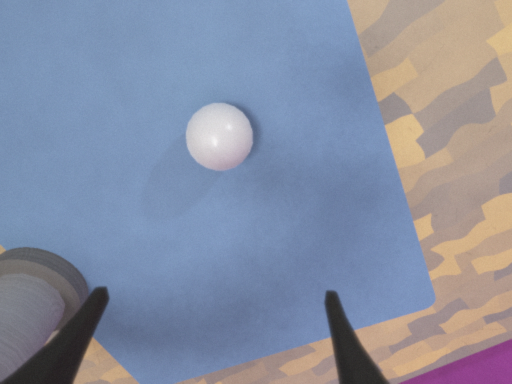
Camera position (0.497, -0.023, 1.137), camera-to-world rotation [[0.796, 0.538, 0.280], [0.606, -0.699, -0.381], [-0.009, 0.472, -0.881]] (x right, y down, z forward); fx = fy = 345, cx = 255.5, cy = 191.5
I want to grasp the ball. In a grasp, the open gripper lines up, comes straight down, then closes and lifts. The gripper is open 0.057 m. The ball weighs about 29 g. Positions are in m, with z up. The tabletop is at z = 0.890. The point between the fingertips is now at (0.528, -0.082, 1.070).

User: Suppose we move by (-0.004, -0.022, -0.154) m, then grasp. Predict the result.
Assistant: It's held firmly, and lifts cleanly.
